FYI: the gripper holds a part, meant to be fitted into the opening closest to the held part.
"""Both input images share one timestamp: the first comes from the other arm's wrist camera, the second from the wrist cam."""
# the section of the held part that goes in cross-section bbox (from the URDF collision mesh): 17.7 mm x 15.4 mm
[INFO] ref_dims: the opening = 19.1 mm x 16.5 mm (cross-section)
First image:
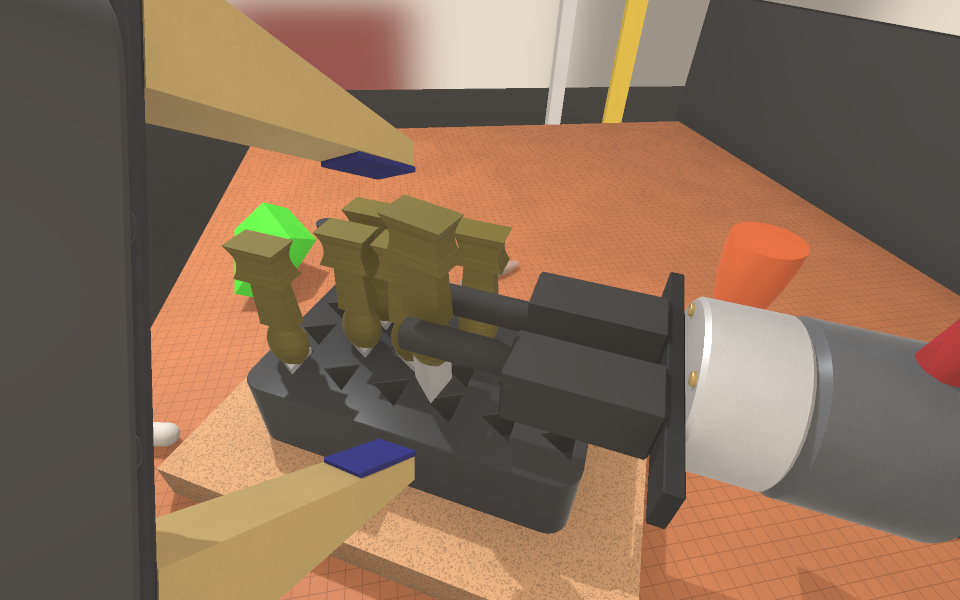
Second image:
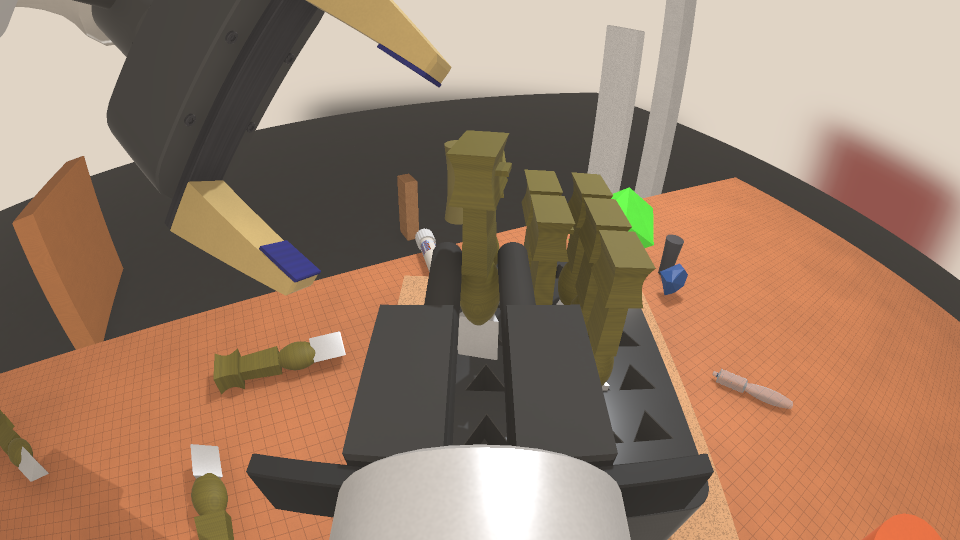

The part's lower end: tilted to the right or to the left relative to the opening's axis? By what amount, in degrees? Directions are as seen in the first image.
1° right

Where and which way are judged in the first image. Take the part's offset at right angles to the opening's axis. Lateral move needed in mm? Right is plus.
6 mm

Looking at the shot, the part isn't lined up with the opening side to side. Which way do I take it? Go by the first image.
Right

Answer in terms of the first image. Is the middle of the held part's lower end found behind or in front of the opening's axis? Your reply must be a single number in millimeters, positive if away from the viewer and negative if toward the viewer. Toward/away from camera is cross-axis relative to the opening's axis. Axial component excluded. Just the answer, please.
-1

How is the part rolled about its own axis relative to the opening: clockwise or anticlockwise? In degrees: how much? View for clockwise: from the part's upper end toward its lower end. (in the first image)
12° clockwise

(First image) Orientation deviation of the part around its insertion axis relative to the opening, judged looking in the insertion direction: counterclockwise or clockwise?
clockwise

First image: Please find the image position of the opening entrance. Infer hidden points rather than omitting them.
[446, 405]

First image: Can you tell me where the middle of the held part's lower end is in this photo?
[432, 386]

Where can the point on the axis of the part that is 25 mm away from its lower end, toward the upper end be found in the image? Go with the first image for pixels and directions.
[430, 351]

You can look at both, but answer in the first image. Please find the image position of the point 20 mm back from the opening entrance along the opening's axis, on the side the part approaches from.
[445, 378]

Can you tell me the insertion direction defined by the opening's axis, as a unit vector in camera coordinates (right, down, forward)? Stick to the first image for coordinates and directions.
[-0.04, 0.78, 0.63]

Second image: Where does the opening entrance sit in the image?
[486, 381]

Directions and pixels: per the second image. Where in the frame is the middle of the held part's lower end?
[479, 349]

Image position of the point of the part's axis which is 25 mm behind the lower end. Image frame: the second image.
[479, 306]

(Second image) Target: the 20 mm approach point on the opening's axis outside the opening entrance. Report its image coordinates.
[488, 351]

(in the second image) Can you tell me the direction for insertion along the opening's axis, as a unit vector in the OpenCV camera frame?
[-0.04, 0.82, 0.57]

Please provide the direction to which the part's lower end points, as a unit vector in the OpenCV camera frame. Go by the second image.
[0.00, 0.82, 0.57]

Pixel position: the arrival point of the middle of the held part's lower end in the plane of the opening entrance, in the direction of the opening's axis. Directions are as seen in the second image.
[478, 372]

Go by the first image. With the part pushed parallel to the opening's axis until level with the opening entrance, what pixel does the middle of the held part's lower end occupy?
[433, 407]
